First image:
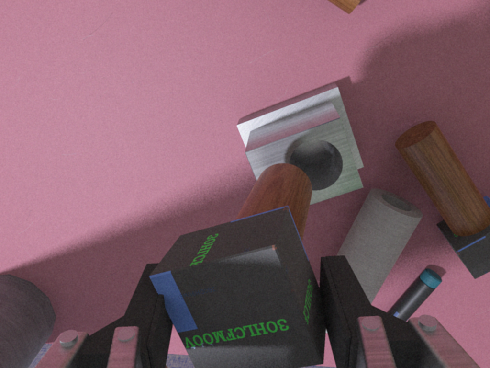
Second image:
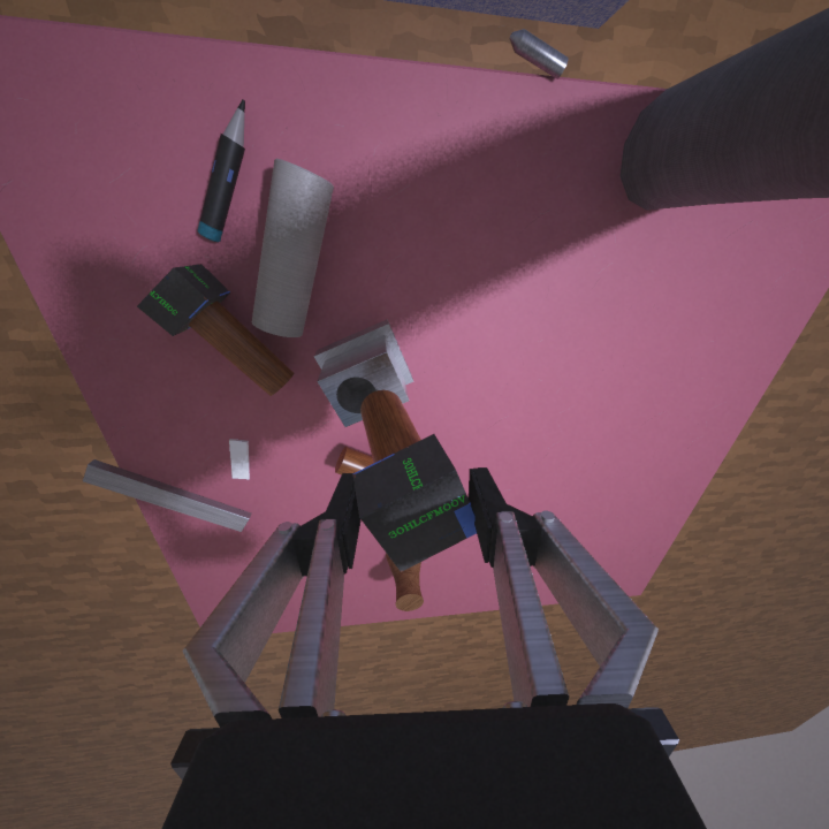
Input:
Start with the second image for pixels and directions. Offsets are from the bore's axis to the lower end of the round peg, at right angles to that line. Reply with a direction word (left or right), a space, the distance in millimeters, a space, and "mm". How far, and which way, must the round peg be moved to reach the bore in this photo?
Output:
left 18 mm
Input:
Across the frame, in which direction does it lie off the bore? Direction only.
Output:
right
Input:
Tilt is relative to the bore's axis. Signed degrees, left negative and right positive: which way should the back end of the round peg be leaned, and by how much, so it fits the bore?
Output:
-8.3°
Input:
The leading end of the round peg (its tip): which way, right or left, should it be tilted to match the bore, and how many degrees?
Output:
Right, 8.3°
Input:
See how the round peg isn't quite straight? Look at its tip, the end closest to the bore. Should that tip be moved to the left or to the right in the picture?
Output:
Right
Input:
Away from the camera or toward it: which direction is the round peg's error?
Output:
Toward the camera.
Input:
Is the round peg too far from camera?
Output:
No
